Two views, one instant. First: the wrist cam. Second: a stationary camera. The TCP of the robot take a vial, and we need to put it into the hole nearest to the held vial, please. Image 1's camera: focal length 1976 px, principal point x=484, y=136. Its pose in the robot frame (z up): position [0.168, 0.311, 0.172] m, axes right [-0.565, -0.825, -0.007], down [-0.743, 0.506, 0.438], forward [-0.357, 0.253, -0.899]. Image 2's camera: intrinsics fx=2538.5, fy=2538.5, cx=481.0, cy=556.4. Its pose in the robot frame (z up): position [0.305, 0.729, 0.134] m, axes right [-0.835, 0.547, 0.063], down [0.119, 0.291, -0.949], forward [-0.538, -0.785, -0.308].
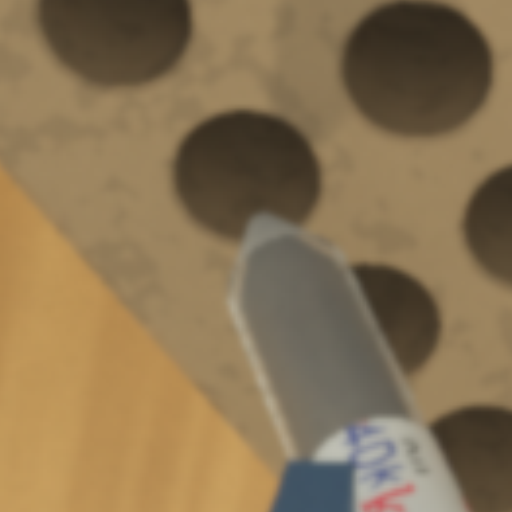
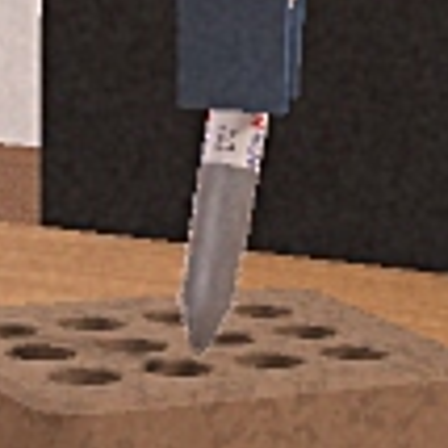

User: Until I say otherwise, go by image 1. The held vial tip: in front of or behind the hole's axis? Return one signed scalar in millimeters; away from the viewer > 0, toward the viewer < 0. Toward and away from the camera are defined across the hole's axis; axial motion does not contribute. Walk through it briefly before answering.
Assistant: Image 1: tip at x=262, y=225, hole at x=246, y=179
Image 2: tip at x=197, y=354, hole at x=177, y=367
Let g be the gap along the axis, d the offset away from image 1's camera, and s the offset to the right in image 1
s ≈ 2.0 mm
In image 1 it looks 3.3 mm out along the axis: 0.47 g + 0.88 d - 0.01 s = 3.3
In image 2 it looks 2.1 mm out along the axis: 0.97 g - 0.09 d + 0.22 s = 2.1
Solving: g = 2.0 mm, d = 2.7 mm
So: 2.7
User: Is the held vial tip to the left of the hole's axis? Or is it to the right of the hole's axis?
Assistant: Right
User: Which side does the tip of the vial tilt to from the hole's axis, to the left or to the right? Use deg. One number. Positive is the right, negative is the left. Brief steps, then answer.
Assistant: Tip at x=262, y=225
30 mm back along its center line: x=368, y=465
If it were straight, that would be at x=213, y=444
The difference has a component of 157.3 px to the right
At about 15.1 px/mm, that's 157.3 / 15.1 = 10.4 mm
Its back end leans asin(10.4 / 30) = 20° that way, so its tip points to the left
So: -20
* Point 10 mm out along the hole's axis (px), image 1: x=231, y=240
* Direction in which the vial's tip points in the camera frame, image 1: [-0.33, -0.50, 0.80]
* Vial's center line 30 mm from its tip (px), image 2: x=228, y=174
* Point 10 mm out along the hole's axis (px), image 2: x=179, y=307
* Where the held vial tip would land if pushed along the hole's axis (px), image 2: x=197, y=366
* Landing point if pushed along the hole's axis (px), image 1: x=265, y=214
